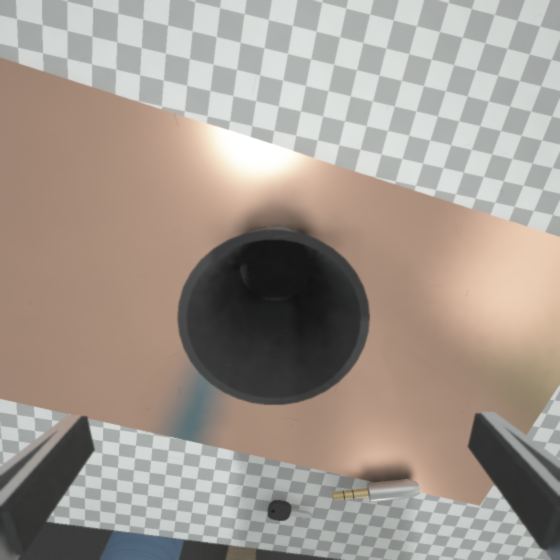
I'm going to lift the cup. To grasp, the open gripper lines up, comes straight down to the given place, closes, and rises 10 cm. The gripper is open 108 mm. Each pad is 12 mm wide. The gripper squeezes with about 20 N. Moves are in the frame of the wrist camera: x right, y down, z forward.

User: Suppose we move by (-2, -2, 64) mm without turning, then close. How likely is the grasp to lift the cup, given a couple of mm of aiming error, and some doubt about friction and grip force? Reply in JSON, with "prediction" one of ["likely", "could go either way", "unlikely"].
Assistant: {"prediction": "unlikely"}

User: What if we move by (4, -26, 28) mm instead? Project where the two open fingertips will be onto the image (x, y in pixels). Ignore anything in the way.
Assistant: (147, 327) and (434, 326)

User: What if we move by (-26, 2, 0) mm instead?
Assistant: (2, 439) and (381, 436)
